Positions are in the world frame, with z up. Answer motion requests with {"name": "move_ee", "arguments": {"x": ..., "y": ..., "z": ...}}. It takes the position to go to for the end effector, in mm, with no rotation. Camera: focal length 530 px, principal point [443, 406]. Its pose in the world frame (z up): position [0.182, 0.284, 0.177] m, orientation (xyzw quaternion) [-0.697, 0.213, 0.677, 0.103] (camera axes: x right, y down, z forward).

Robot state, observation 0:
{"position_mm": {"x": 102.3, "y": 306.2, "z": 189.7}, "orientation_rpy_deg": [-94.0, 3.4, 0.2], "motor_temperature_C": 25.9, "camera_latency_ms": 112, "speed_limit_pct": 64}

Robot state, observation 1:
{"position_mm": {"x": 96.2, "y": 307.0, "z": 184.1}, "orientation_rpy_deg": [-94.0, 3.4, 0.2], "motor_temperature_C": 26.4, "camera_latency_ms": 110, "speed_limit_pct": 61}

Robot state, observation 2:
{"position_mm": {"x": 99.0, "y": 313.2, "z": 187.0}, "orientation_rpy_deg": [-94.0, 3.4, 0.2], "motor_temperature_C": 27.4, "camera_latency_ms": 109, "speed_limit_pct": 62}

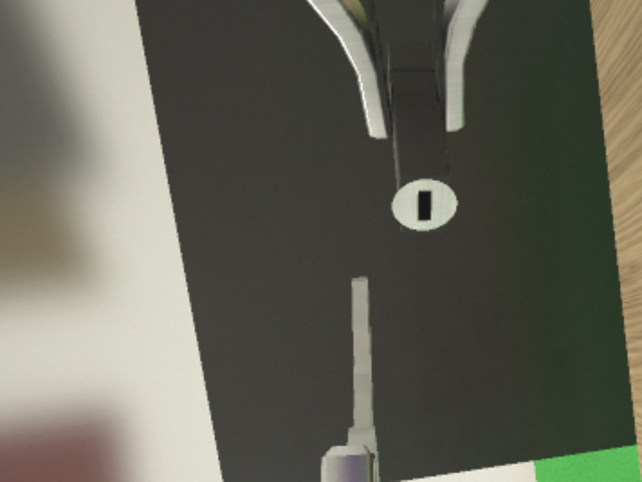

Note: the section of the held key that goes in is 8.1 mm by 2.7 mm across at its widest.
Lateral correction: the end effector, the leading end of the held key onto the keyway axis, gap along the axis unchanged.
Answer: {"name": "move_ee", "arguments": {"x": 97.6, "y": 312.4, "z": 172.7}}

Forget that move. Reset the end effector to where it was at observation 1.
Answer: {"name": "move_ee", "arguments": {"x": 96.2, "y": 307.0, "z": 184.1}}
